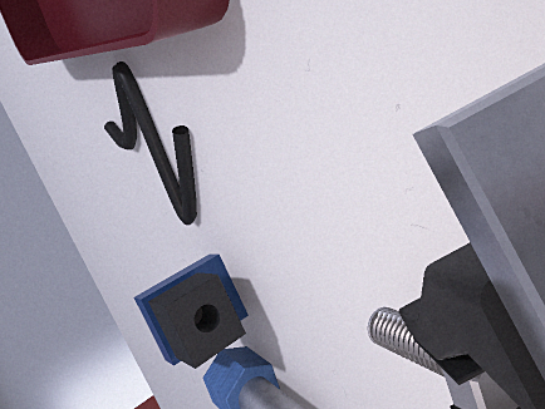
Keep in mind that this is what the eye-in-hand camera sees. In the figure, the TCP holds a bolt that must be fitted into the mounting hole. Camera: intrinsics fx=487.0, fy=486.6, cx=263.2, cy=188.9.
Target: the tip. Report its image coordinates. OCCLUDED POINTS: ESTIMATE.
(381, 325)
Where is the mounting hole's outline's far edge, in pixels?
(219, 321)
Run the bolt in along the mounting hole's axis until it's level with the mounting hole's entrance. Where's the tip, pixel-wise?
(235, 298)
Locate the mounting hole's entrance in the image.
(207, 318)
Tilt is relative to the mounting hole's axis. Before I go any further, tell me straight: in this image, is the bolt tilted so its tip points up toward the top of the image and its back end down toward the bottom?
Yes
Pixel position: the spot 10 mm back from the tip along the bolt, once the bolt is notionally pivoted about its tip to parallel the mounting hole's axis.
(410, 330)
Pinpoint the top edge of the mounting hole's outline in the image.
(210, 304)
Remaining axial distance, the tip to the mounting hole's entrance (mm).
89 mm
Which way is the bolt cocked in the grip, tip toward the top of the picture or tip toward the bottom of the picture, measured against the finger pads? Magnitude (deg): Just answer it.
14.3° up
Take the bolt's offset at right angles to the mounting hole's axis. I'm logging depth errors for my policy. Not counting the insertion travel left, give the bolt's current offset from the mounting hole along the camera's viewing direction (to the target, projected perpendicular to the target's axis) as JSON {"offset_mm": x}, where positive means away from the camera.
{"offset_mm": 10}
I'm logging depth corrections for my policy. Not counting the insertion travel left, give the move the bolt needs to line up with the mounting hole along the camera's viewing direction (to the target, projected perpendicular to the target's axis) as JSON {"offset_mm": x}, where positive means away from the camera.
{"offset_mm": -10}
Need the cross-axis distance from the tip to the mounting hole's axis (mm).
14
